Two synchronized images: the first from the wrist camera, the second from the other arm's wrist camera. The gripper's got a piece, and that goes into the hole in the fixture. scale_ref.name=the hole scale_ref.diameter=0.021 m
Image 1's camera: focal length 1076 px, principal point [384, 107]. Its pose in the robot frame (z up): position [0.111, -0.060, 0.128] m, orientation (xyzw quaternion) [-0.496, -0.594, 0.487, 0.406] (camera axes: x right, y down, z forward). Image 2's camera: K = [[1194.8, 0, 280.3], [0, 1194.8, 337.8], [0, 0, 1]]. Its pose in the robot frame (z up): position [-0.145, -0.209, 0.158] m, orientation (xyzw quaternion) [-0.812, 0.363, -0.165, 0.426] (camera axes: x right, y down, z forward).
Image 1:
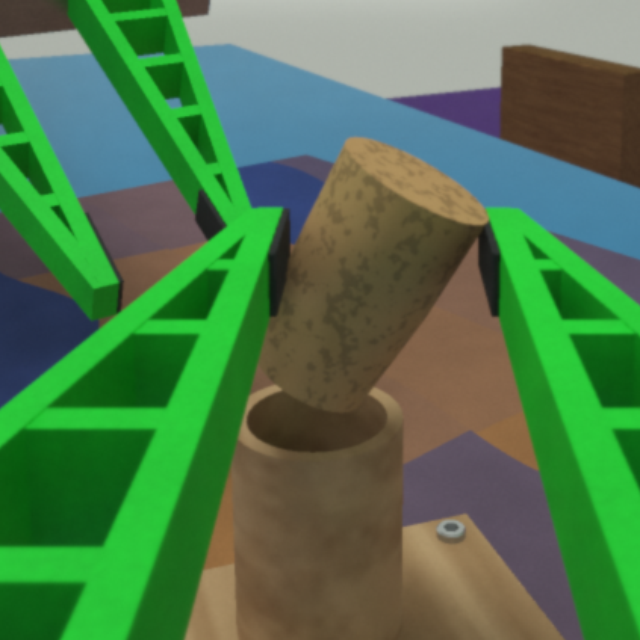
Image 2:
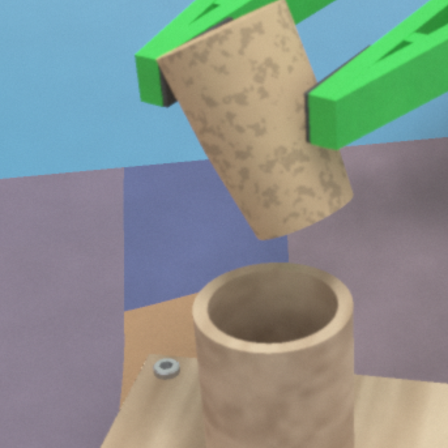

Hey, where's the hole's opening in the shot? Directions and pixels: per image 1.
[317, 416]

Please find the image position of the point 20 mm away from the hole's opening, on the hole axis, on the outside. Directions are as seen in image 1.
[315, 290]

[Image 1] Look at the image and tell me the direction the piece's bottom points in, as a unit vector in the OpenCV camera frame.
[-0.47, 0.86, 0.21]

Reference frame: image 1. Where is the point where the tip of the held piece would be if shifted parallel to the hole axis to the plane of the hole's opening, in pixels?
[309, 449]

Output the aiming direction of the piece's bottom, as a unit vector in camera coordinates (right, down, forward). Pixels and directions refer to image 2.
[0.41, 0.87, 0.28]

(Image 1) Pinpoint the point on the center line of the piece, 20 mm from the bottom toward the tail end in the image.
[375, 252]

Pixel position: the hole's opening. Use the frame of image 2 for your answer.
[272, 305]

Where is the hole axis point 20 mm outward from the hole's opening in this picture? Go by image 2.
[266, 194]

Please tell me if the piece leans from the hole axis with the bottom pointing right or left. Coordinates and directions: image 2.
Right

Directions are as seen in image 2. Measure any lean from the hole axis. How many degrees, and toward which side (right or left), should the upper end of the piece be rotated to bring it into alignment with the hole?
21.8° to the right

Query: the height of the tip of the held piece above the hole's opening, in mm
11.7

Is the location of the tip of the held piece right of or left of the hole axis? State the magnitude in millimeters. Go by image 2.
5.8 mm right

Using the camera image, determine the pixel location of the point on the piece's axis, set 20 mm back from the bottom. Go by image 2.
[252, 99]

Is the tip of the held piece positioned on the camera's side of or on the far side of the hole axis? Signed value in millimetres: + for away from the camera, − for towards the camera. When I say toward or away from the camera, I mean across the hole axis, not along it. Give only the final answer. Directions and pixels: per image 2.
+7.8

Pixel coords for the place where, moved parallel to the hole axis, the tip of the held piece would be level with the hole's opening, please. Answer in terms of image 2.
[307, 277]

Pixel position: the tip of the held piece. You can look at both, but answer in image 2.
[305, 215]

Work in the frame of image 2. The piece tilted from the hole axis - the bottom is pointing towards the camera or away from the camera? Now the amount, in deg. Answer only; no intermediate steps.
18.2° towards

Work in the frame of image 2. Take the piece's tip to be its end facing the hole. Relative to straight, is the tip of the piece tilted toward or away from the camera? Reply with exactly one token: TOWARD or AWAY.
TOWARD

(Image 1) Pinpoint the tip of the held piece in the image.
[308, 372]
